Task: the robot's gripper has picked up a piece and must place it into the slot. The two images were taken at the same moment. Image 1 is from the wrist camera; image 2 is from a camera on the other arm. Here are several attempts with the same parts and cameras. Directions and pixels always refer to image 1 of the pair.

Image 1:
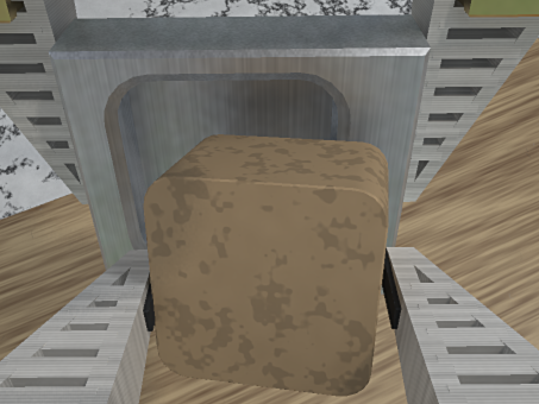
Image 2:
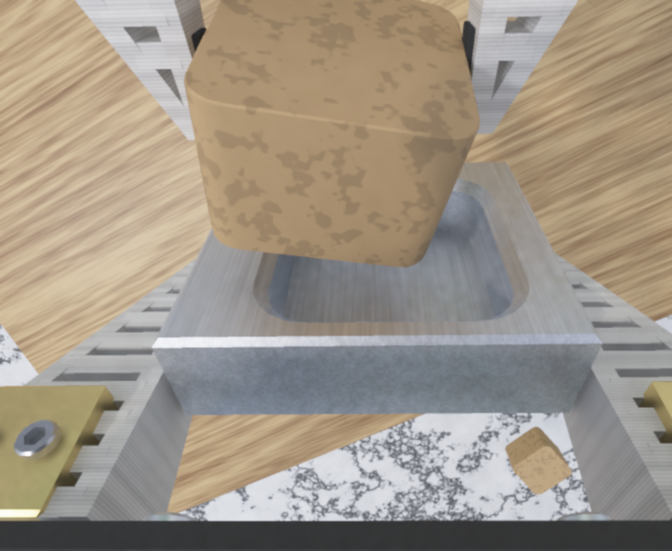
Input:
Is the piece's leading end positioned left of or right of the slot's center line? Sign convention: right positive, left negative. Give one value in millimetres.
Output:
10.7
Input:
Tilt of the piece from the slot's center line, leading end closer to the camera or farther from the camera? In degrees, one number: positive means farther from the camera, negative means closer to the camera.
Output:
13.9
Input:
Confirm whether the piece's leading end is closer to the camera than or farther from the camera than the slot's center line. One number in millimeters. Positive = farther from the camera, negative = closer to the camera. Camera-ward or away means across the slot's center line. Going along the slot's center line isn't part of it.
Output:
4.3
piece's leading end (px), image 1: [286, 230]

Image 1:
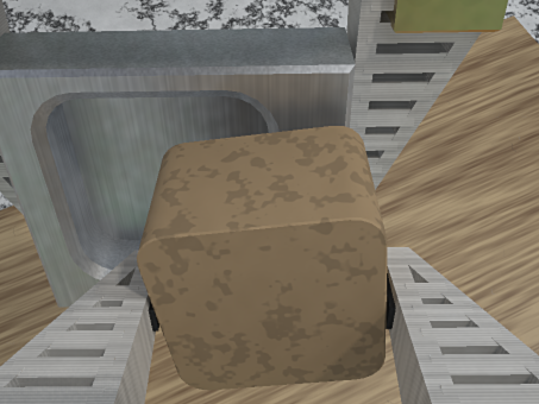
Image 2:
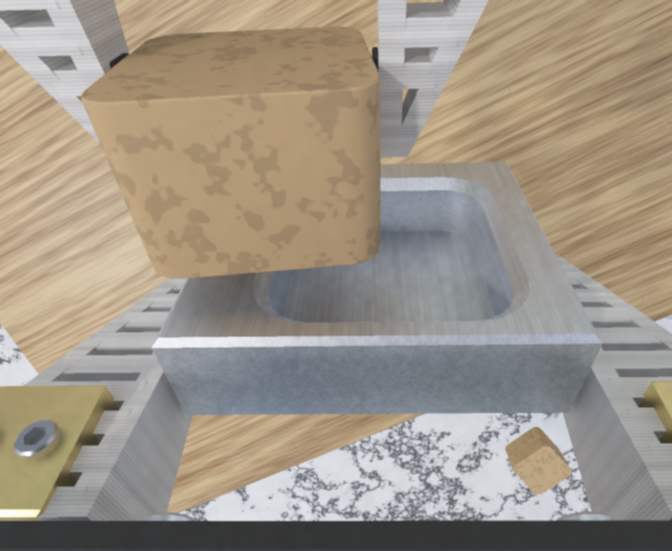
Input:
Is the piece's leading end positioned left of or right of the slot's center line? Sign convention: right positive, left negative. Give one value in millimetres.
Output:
19.6
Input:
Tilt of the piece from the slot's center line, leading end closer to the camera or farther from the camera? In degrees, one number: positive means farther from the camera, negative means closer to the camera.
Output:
0.0
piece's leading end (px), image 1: [270, 217]
